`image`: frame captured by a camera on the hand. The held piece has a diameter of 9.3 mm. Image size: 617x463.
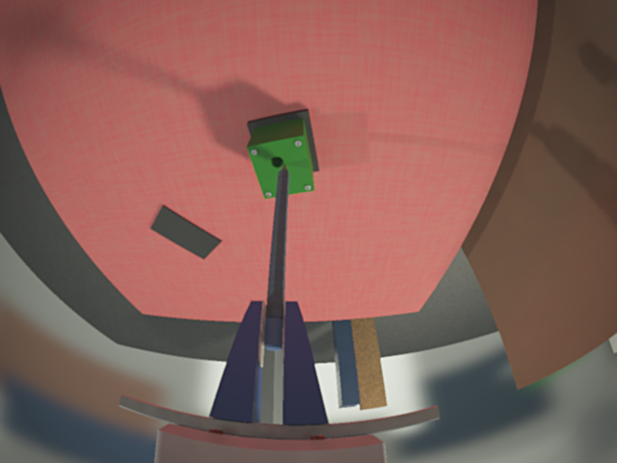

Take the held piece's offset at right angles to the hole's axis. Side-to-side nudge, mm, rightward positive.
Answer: -6.5 mm
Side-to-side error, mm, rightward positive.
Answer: 6.5 mm
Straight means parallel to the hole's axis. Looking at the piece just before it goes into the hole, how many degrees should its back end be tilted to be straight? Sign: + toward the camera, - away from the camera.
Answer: +4°
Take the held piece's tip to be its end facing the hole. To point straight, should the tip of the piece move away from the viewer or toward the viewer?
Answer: away
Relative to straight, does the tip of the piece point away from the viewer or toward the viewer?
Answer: toward
